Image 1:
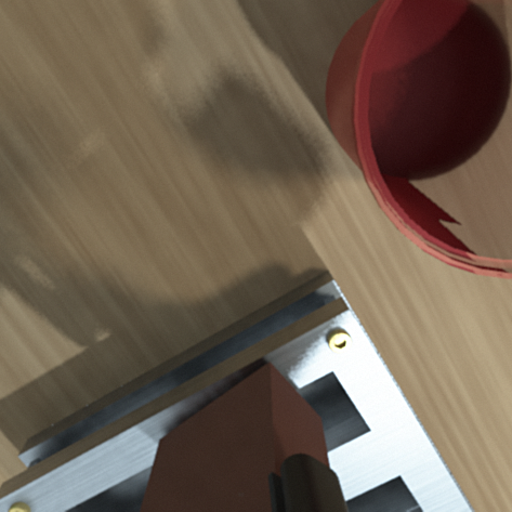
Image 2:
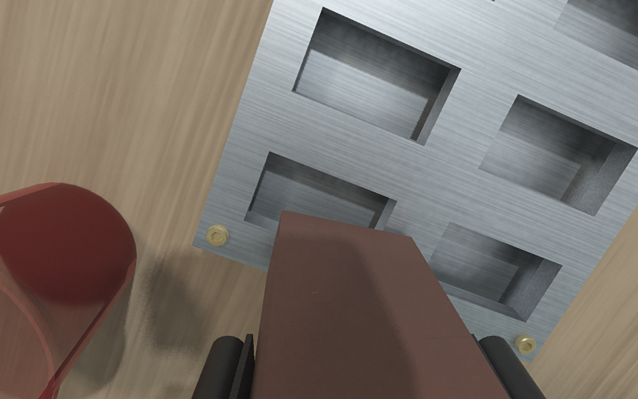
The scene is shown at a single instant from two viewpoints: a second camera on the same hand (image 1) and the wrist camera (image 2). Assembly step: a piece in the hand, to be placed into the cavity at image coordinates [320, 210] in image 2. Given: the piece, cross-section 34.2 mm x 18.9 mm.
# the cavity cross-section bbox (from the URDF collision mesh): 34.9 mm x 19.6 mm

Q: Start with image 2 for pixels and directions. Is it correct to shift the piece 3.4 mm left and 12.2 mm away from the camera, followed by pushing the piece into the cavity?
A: No. That move goes the wrong way. Tilt the piece's back end 2.5 degrees toward the camera, pivoting on its tip. Turn it 8.2 degrees clockwise, as seen from its back end. Shift the piece 3.4 mm left and 12.2 mm toward the camera. Then guide it straight in.
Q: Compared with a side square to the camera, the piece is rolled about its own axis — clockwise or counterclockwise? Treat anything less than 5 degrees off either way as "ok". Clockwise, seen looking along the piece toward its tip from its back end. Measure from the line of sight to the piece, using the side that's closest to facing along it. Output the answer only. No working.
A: Clockwise
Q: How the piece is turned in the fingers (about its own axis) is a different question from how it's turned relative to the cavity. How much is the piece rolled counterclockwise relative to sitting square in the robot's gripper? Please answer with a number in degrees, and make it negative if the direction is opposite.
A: -13.9
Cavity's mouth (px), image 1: [289, 433]
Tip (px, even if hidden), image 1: [238, 426]
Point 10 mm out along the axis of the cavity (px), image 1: [294, 463]
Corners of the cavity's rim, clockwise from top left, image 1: [206, 436], [333, 370], [372, 430], [248, 492]
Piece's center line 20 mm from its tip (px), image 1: [235, 491]
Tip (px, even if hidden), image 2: [338, 254]
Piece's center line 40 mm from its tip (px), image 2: [359, 366]
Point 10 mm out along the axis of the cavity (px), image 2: [321, 225]
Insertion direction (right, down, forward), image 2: [-0.02, -0.31, 0.95]
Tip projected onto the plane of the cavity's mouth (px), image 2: [337, 252]
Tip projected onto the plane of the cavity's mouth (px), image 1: [238, 422]
